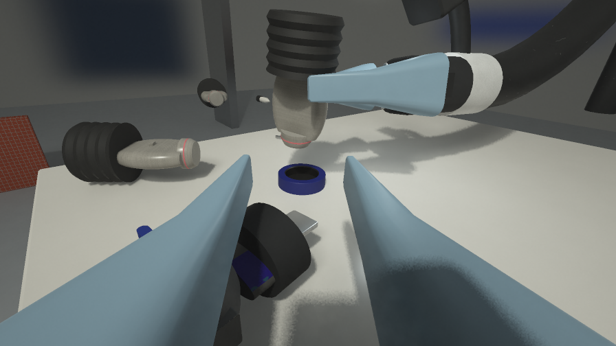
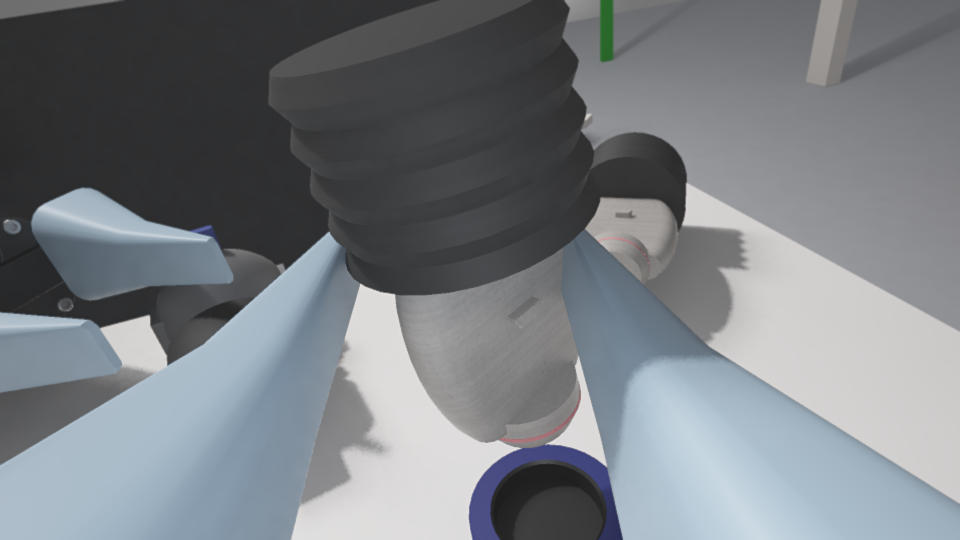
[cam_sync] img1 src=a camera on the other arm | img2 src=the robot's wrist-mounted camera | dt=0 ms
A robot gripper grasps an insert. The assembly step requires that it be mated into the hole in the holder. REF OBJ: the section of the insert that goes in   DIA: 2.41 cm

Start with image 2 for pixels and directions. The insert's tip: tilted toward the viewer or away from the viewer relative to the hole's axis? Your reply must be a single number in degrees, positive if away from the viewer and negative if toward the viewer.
1
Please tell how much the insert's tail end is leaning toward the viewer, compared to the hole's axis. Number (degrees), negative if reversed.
1
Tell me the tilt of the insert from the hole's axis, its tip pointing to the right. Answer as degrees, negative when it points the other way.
8
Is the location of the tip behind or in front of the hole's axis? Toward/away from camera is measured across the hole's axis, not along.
behind
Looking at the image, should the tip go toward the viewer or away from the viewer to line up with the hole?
toward
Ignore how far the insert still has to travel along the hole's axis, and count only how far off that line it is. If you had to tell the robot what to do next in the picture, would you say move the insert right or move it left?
I'd say move it right.
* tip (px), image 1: (296, 142)
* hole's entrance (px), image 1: (301, 172)
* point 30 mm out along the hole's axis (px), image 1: (302, 137)
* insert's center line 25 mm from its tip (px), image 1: (298, 110)
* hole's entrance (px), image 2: (547, 507)
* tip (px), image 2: (530, 412)
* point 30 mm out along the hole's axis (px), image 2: (539, 420)
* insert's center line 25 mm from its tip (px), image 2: (504, 328)
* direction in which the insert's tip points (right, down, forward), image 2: [0.26, 0.81, 0.52]
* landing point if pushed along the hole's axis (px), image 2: (538, 487)
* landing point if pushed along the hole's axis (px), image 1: (295, 174)
